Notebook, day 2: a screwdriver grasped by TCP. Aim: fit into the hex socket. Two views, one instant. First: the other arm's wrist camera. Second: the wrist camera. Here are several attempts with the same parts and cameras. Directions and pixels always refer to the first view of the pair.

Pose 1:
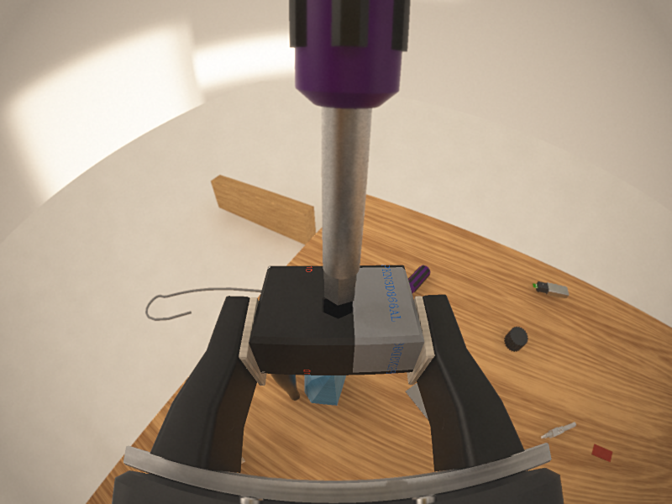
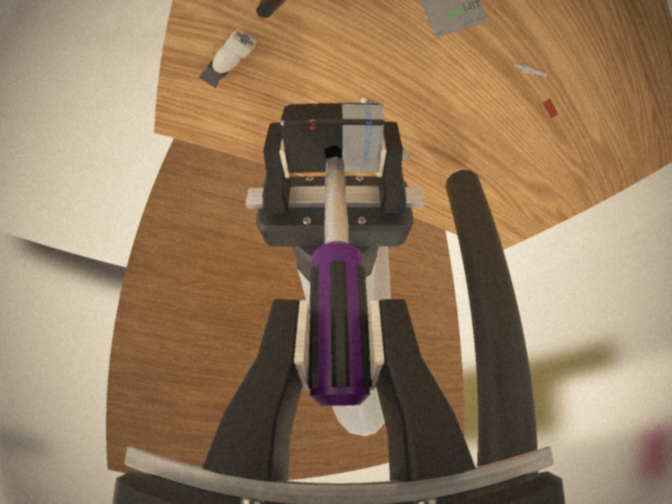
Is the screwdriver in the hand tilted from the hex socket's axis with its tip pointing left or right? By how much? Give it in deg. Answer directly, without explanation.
left, 1°
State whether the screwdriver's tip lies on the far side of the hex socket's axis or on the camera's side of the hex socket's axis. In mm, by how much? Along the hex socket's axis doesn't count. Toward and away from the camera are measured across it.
camera's side, 1.3 mm
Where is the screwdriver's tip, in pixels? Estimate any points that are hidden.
(340, 294)
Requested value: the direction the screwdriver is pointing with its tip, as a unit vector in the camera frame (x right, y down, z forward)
[-0.02, 0.77, 0.63]

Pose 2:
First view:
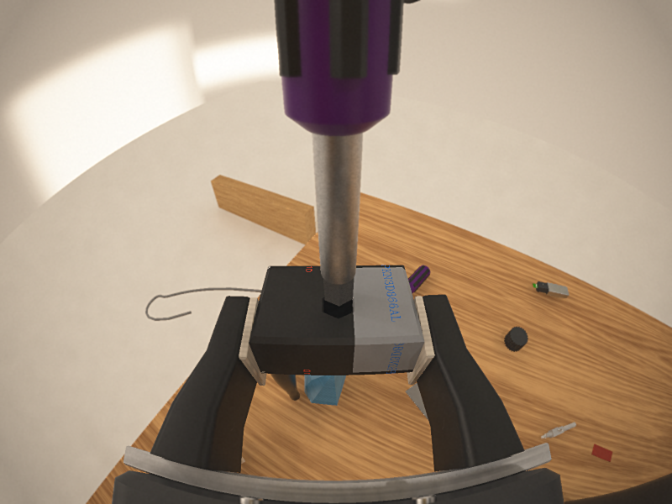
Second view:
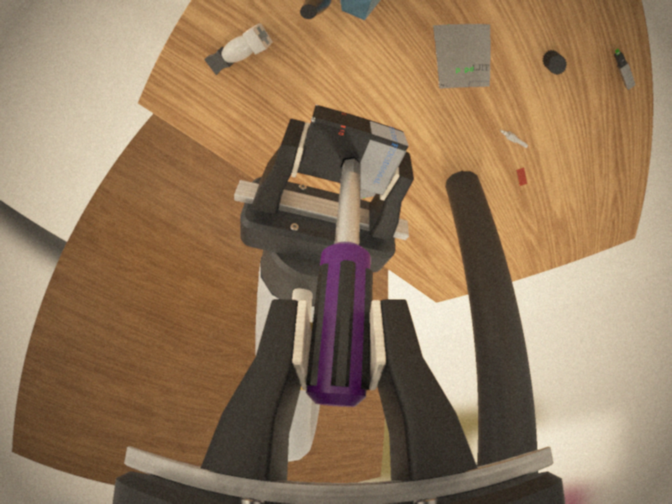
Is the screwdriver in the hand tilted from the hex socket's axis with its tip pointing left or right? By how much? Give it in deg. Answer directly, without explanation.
0°
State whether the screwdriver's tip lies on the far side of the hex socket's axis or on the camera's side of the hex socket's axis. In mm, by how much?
far side, 1.8 mm
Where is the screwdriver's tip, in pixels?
(338, 294)
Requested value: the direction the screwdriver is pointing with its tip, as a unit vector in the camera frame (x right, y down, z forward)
[0.01, 0.71, 0.71]

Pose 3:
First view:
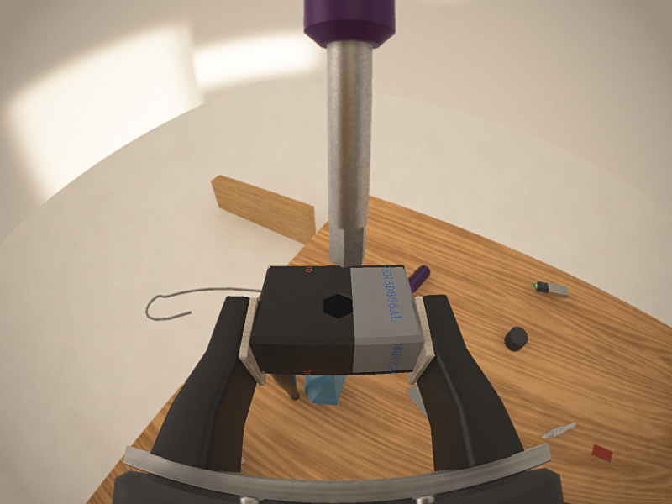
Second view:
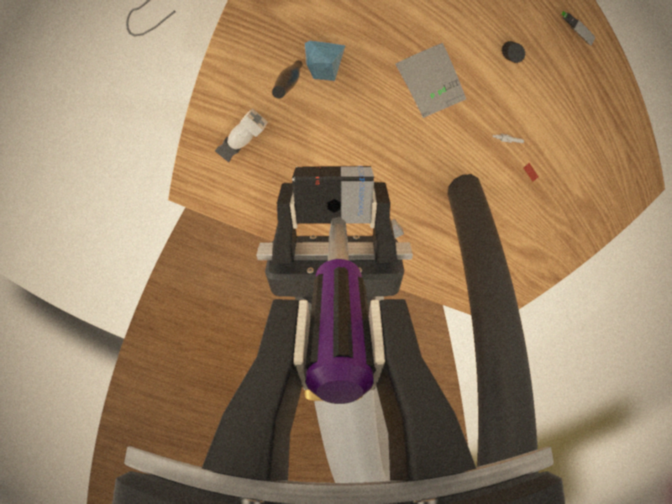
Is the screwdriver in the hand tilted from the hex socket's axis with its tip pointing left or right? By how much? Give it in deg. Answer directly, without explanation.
0°
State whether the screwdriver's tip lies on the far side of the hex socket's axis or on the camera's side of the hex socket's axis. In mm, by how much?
camera's side, 1.1 mm
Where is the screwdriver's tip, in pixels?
(347, 259)
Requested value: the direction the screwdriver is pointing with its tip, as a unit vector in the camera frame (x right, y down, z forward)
[0.00, 0.87, 0.48]

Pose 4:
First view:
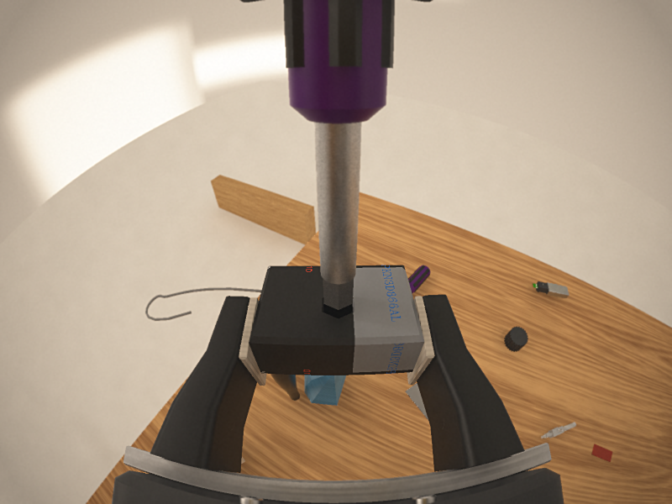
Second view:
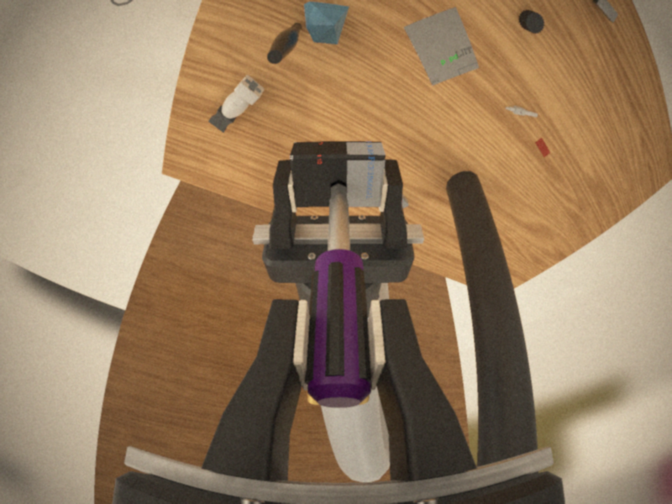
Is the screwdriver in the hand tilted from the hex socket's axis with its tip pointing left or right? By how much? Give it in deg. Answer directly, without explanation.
0°
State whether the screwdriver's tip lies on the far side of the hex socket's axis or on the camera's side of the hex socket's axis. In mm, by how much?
0.0 mm
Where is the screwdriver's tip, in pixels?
(338, 299)
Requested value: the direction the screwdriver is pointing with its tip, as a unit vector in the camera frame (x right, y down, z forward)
[0.01, 0.80, 0.60]
